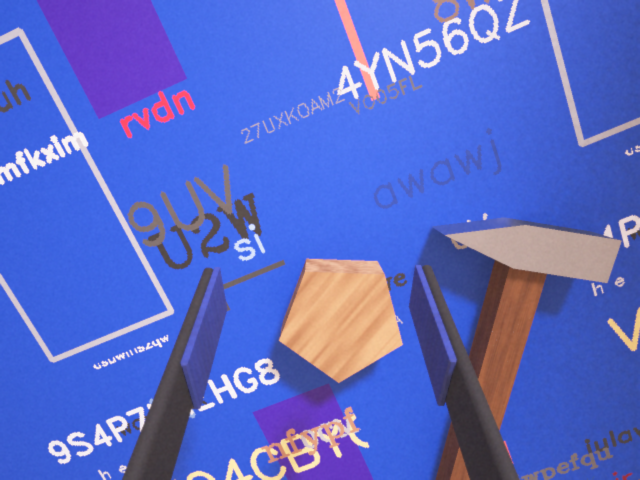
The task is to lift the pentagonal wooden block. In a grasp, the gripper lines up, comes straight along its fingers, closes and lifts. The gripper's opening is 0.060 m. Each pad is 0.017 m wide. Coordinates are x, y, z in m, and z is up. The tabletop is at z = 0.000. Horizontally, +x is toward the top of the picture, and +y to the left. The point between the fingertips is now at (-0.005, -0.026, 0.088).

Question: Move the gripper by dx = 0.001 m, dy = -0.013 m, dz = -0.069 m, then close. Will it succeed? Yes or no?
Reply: No

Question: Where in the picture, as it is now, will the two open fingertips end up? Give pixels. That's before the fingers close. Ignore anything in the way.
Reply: (283, 239) and (405, 237)

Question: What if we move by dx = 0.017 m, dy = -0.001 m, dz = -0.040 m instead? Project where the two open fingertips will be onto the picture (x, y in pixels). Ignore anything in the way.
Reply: (247, 214) and (393, 213)

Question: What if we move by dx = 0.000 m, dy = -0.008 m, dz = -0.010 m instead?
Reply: (252, 278) and (426, 276)

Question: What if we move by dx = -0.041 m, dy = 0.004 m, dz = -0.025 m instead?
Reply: (233, 362) and (381, 360)

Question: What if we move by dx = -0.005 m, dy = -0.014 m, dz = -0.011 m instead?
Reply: (272, 292) and (443, 290)

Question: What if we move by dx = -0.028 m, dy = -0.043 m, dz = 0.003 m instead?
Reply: (357, 370) and (538, 368)

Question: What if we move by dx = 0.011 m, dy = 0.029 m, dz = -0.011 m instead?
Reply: (144, 245) and (320, 243)

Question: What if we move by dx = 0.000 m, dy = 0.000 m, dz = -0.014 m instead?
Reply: (232, 275) and (402, 273)
